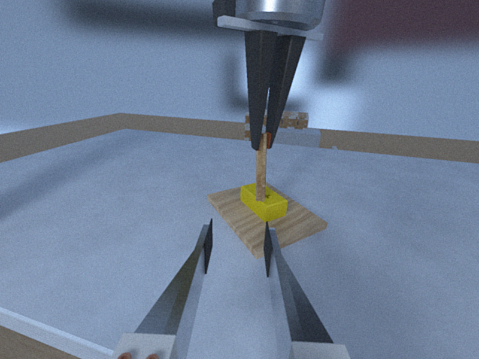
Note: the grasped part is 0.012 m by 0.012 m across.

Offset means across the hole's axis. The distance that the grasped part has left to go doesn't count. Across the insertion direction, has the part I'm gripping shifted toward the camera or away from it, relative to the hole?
It has shifted toward the camera.
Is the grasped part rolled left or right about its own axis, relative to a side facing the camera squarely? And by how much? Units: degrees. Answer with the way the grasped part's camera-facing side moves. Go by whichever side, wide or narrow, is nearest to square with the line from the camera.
Can't tell exactly from this view: somewhere between 1.0 degrees left and 48.0 degrees right. A closer look or another angle would help.
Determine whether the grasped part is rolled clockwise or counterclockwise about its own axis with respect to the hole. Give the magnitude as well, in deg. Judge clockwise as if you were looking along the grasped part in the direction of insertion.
Hard to tell from this view: probably between 39.0 degrees clockwise and 10.0 degrees counterclockwise. I'd look again from closer, or from another side.
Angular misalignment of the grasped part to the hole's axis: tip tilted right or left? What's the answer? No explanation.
Right
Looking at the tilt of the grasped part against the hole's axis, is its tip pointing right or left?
Right
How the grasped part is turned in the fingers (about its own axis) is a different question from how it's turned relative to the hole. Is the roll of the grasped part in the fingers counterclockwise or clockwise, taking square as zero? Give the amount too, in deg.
Can't tell exactly from this view: probably between 22.0 degrees clockwise and 27.0 degrees counterclockwise. A closer look or another angle would help.
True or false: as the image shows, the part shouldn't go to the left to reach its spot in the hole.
True
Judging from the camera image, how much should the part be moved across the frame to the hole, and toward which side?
7 mm toward the right
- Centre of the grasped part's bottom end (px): (260, 199)
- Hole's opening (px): (266, 196)
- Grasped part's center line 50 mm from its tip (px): (261, 162)
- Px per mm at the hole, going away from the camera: 0.4
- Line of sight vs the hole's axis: 60.4 degrees
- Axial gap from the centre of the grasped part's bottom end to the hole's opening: 1 mm
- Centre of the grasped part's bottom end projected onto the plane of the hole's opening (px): (260, 200)
